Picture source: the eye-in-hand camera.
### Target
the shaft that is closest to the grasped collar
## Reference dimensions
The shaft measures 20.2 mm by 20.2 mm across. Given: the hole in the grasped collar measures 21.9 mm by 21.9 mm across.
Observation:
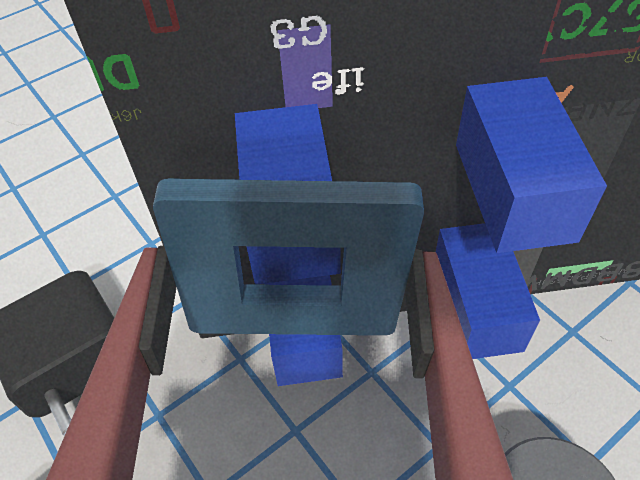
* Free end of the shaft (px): [295, 254]
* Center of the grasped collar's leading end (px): [291, 256]
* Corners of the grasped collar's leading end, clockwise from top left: [155, 177], [423, 181], [392, 315], [193, 313]
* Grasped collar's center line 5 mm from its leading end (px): [290, 276]
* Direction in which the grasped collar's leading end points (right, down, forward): [0.00, -0.80, 0.60]
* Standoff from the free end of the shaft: 3.4 mm
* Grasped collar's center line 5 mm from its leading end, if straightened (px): [294, 276]
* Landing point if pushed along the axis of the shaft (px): [290, 244]
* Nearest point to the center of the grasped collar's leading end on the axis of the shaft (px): [296, 266]

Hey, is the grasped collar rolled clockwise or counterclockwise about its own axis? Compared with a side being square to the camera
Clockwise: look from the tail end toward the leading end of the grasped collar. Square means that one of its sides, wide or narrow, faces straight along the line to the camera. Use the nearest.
Counterclockwise

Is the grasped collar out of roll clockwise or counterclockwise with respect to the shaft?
Clockwise

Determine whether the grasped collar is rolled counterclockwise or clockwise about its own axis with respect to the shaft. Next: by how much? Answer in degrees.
Clockwise, 3.4°

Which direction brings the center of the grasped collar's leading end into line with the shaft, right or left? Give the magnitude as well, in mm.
Right, 0.8 mm

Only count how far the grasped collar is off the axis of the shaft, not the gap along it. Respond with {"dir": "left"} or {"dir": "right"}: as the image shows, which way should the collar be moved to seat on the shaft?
{"dir": "right"}

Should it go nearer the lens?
No

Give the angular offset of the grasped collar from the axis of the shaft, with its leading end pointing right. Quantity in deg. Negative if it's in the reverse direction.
7.6

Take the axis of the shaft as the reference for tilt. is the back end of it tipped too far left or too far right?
left
